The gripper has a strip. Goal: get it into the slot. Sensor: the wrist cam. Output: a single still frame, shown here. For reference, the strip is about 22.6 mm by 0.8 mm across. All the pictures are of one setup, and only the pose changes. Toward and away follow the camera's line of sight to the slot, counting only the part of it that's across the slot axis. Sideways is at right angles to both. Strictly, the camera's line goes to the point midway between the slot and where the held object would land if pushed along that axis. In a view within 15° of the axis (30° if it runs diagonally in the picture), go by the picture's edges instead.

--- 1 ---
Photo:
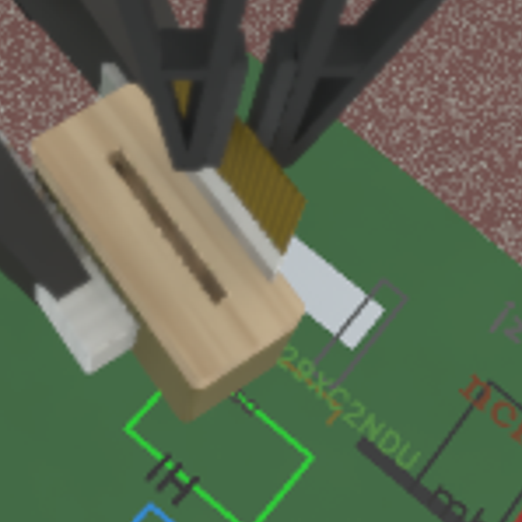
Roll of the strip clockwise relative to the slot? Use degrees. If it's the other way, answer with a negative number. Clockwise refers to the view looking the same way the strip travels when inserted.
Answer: -1
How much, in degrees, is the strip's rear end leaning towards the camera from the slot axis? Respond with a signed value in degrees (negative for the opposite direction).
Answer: 2
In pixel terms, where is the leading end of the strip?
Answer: (219, 212)
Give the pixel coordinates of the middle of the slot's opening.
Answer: (166, 223)

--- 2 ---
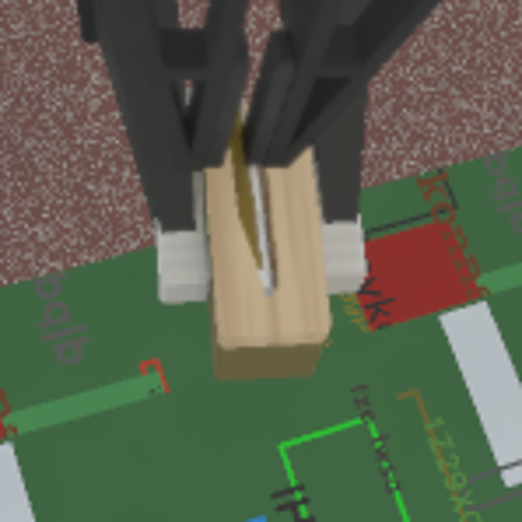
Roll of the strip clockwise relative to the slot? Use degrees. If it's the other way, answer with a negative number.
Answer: -1
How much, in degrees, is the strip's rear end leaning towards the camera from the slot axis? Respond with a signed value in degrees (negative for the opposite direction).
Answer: 3
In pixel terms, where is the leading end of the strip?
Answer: (260, 213)
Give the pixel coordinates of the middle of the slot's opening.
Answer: (264, 214)

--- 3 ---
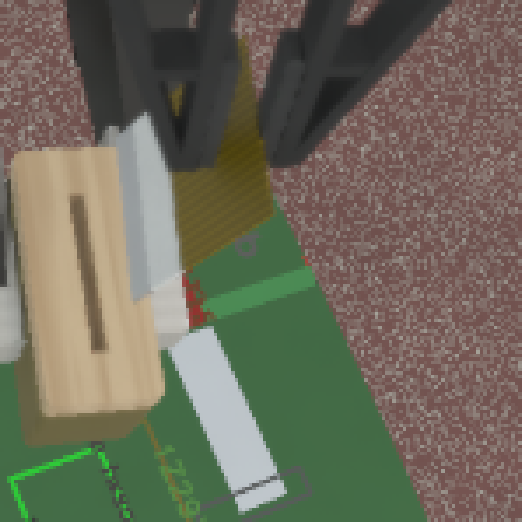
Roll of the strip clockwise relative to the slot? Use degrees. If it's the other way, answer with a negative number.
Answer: 5
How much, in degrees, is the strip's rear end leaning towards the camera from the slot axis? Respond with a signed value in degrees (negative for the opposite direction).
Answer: -12
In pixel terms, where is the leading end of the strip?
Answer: (125, 217)
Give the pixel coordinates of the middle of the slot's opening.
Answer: (87, 270)

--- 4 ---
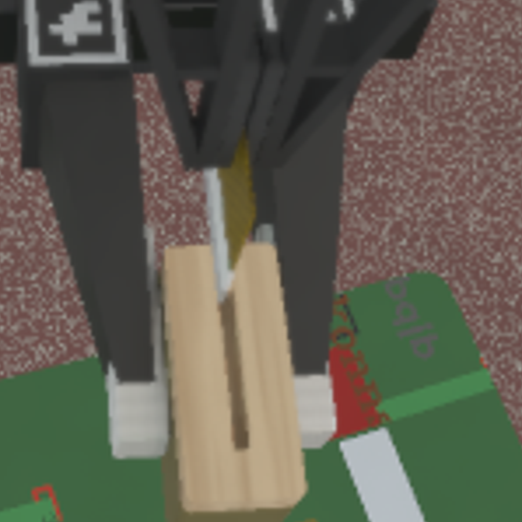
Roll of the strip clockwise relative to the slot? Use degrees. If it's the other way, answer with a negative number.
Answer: 0
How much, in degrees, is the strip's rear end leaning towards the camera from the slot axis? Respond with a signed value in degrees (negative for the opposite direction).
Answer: 4
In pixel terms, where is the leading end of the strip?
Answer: (211, 218)
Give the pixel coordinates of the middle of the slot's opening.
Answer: (233, 367)

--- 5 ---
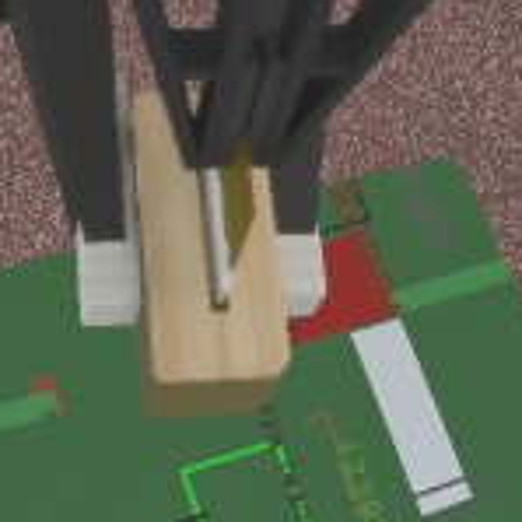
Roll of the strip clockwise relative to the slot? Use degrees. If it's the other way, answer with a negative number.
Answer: 0
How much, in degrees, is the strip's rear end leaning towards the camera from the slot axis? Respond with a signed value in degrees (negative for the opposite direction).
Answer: 0
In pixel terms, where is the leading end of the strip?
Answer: (211, 218)
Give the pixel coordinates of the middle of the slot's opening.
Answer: (210, 222)

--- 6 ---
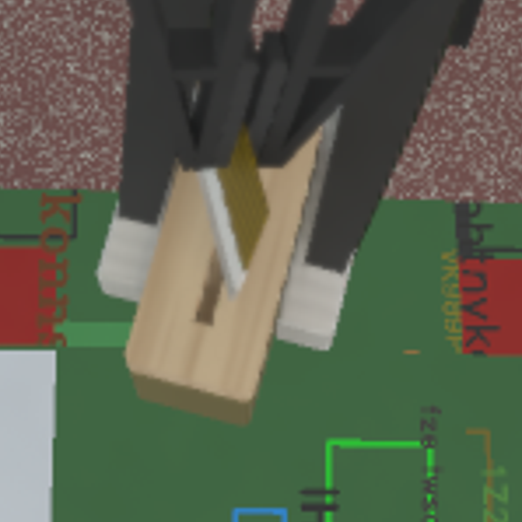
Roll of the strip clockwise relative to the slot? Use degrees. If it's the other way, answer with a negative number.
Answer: -28
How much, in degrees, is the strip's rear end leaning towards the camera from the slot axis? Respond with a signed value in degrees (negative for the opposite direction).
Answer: -5
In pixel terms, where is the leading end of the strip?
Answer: (211, 218)
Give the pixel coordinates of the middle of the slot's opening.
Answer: (227, 234)

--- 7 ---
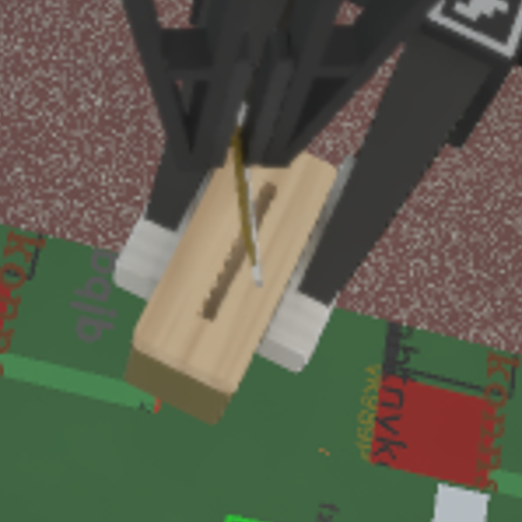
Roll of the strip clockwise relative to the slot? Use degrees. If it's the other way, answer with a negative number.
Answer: -30
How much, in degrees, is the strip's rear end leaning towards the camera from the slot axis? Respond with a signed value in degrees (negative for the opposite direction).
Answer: 11
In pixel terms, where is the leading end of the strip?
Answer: (250, 201)
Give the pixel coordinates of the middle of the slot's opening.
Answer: (240, 248)

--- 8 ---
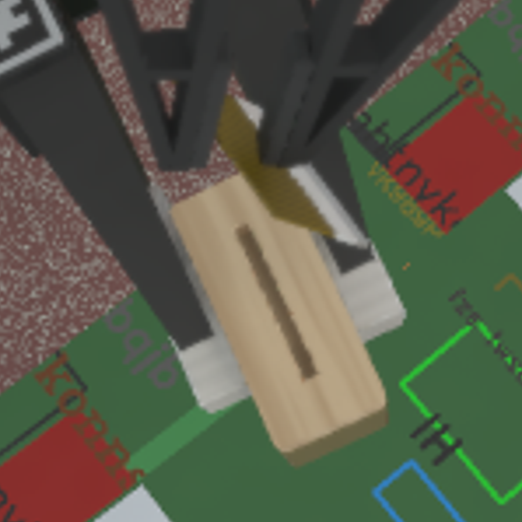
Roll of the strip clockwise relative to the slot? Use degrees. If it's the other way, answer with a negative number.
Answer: -10
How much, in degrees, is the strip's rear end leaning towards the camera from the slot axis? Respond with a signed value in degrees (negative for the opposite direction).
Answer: 2
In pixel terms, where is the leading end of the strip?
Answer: (316, 178)
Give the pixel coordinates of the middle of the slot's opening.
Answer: (275, 300)
